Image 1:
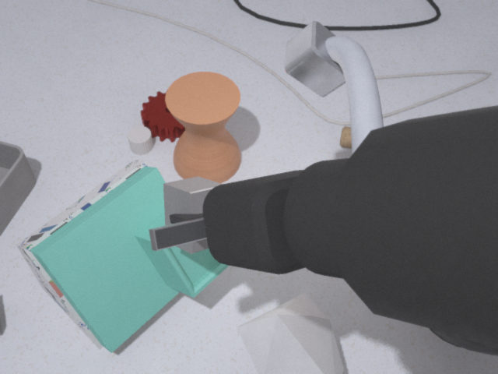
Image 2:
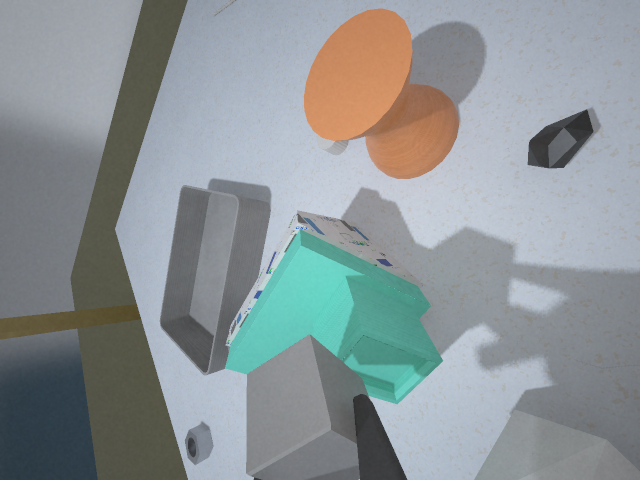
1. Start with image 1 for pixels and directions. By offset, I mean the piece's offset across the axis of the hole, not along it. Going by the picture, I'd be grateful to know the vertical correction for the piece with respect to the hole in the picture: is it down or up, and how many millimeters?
Down, 26 mm

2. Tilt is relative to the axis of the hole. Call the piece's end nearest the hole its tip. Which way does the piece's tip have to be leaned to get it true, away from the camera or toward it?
Away

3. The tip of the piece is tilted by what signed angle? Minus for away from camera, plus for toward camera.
+7°

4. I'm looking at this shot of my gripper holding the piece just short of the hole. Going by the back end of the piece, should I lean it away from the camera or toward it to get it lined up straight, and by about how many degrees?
Toward the camera, 7°

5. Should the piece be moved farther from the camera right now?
Yes

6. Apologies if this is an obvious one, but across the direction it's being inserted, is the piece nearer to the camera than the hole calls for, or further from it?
nearer

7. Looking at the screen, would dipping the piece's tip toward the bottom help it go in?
Yes

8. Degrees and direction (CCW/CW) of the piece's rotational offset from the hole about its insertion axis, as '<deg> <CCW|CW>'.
26 CW
